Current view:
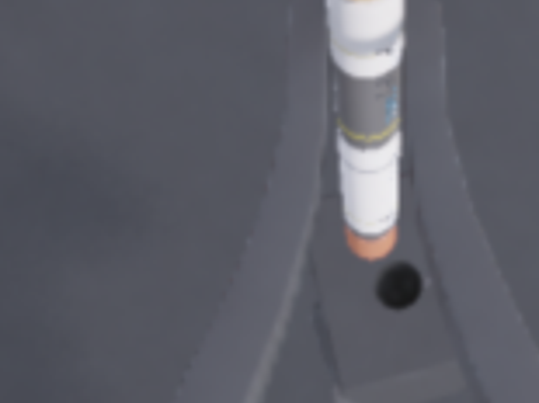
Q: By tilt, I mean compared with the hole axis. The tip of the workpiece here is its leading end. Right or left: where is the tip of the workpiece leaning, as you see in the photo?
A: left
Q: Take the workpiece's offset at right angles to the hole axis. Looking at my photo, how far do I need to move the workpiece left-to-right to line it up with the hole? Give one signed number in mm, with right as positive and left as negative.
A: -1.5 mm
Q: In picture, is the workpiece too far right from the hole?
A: Yes
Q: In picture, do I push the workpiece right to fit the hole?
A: No
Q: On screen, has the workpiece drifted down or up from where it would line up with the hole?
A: Up
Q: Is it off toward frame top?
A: Yes
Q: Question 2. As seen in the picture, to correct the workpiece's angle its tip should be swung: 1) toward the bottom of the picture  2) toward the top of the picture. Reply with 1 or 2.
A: 2
